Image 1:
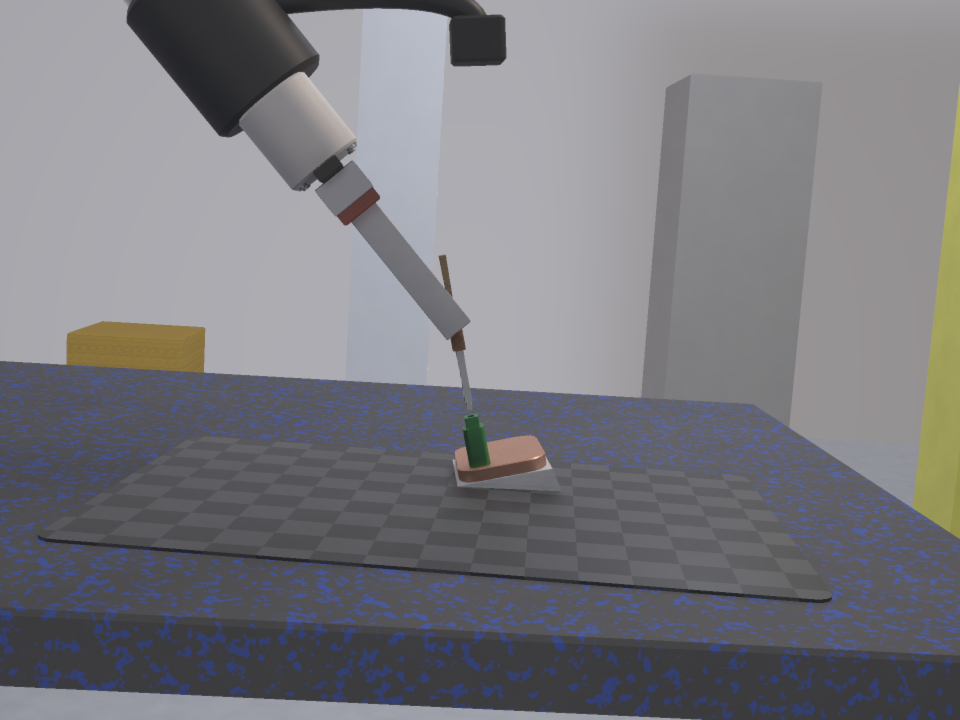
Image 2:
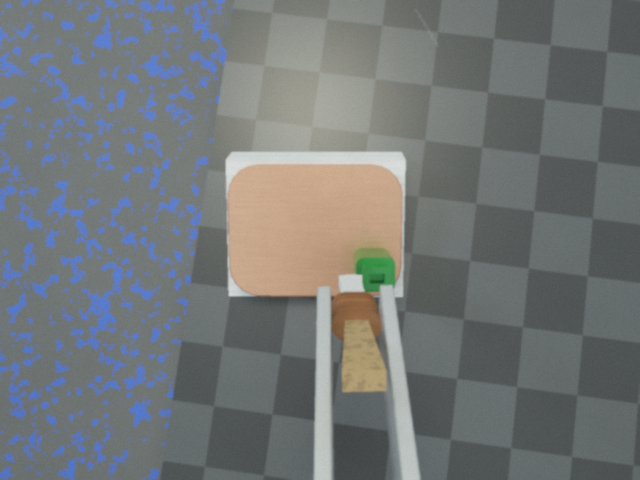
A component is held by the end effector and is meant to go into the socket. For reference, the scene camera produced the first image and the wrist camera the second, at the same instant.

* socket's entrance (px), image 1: [471, 416]
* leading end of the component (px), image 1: [470, 409]
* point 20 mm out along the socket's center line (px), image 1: [464, 379]
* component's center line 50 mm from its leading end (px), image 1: [453, 318]
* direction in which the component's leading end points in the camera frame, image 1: [0.17, 0.97, 0.14]
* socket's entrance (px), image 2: [377, 278]
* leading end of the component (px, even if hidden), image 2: [350, 278]
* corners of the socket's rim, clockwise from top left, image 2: [369, 273], [384, 273], [384, 283], [369, 283]
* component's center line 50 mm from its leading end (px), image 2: [356, 323]
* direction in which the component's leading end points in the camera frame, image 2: [0.02, -0.14, 0.99]
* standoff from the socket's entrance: 2.0 mm
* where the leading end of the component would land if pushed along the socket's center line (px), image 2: [349, 277]
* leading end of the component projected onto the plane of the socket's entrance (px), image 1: [470, 413]
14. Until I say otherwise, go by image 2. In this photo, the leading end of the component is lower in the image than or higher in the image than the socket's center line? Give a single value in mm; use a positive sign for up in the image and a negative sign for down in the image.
0.3
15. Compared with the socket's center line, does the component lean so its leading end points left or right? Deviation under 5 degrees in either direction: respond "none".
none
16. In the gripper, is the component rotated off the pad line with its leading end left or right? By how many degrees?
0 degrees
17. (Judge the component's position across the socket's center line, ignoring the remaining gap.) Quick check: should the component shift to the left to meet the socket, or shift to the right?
It should shift to the right.
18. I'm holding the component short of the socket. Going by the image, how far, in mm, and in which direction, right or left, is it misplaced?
8.5 mm, left
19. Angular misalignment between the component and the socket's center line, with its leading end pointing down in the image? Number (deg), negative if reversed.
0
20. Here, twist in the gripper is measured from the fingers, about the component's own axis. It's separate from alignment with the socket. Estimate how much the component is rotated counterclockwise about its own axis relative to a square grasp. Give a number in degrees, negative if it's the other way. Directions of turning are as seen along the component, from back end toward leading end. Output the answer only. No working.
0
